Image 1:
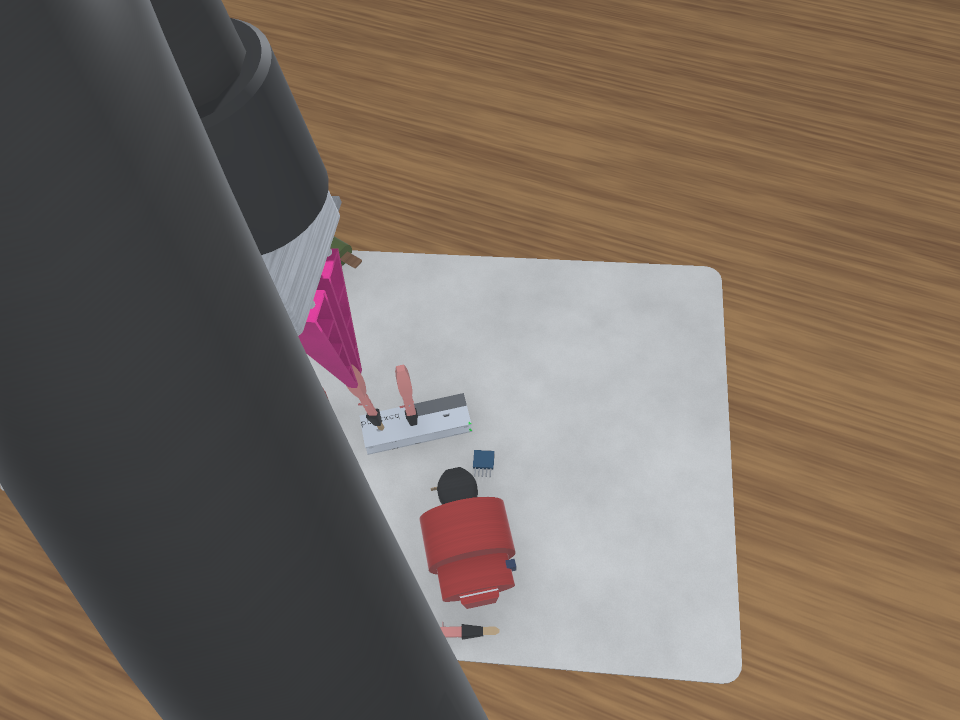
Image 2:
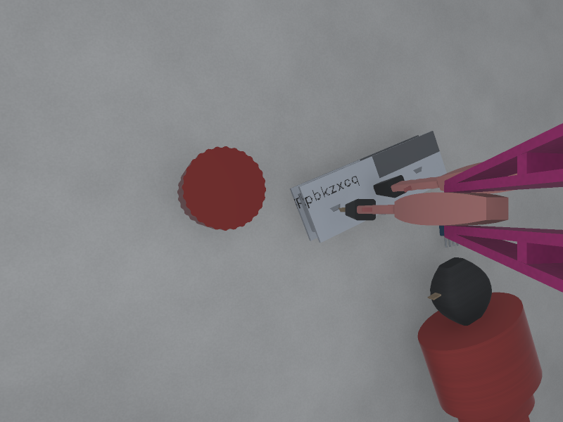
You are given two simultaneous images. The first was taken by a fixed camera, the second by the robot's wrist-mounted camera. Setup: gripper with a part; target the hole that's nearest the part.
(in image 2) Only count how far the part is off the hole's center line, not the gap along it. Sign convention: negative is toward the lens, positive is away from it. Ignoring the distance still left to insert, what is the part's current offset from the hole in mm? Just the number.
1.7

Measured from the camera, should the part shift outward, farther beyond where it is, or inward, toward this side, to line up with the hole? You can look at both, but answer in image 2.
Inward

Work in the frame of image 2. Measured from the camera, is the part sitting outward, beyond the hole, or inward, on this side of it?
Outward

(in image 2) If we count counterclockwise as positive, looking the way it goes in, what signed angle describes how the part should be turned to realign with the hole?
22°

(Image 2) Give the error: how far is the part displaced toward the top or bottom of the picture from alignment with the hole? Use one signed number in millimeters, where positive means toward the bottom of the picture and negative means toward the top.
+0.8 mm

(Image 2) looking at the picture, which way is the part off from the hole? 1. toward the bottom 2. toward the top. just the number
1

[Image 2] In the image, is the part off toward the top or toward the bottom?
Bottom

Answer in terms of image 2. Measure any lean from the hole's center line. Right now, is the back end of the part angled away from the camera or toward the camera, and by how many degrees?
Toward the camera, 8 degrees

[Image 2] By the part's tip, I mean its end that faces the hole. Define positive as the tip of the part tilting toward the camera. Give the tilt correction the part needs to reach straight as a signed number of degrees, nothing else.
8

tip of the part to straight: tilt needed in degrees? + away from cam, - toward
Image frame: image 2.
-8°
